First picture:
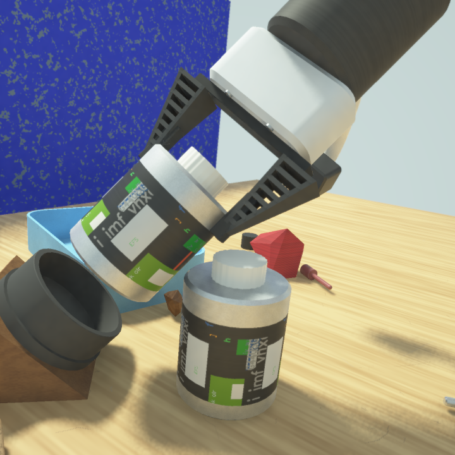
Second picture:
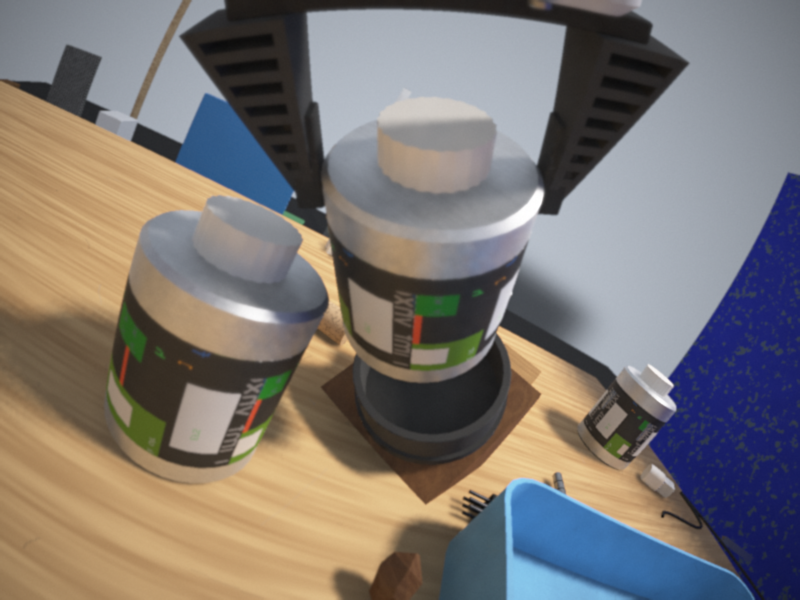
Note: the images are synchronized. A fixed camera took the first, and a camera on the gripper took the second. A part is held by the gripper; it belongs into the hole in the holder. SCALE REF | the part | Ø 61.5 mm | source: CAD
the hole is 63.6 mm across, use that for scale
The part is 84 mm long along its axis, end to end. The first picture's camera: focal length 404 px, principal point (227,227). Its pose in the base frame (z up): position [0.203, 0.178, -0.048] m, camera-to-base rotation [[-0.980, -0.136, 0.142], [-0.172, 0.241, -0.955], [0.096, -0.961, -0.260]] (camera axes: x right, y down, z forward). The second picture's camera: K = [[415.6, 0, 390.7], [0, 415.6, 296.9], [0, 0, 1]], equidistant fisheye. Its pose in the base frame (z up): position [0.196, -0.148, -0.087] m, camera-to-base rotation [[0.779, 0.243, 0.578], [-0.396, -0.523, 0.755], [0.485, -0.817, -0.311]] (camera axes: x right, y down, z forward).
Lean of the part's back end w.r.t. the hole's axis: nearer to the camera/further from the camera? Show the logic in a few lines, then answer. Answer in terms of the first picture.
If it were straight, the part would be seen about 72° from end-on
It's seen about 74° from end-on
Its back end leans 74 - 72 = 2° further from the camera, so its leading end points nearer to the camera
=> Further
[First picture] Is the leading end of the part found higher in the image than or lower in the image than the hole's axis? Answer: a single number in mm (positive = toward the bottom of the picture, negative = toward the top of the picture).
0.3
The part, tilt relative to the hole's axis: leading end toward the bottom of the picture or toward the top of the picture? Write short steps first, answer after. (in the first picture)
Leading end at (109,266)
50 mm back along its center line: (169,206)
If it were straight, that would be at (172,210)
The difference has a component of 5.1 px toward the top of the picture
At about 1.72 px/mm, that's 5.1 / 1.72 = 3.0 mm
Its back end leans asin(3.0 / 50) = 3° that way, so its leading end points toward the bottom of the picture
=> Down
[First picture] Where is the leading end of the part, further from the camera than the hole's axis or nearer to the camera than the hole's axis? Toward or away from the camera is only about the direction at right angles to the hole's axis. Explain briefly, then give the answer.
The first picture: leading end at (109,266), hole at (81,291)
The second picture: leading end at (420,315), hole at (432,366)
Let g be the gap along the axis, d the offset away from the first picture's camera, and s the offset downward in the first picture
s ≈ 0.3 mm
In the first picture it looks 20.8 mm out along the axis: 0.92 g + 0.39 d = 20.8
In the second picture it looks 20.0 mm out along the axis: 0.48 g - 0.73 d - 0.48 s = 20.0
Solving: g = 26.8 mm, d = -10.0 mm
=> Nearer
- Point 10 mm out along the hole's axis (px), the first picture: (93,280)
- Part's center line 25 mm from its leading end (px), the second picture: (424,273)
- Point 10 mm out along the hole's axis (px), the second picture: (432,354)
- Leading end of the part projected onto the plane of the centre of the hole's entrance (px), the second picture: (420,349)
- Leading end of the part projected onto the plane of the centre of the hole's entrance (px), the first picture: (76,295)
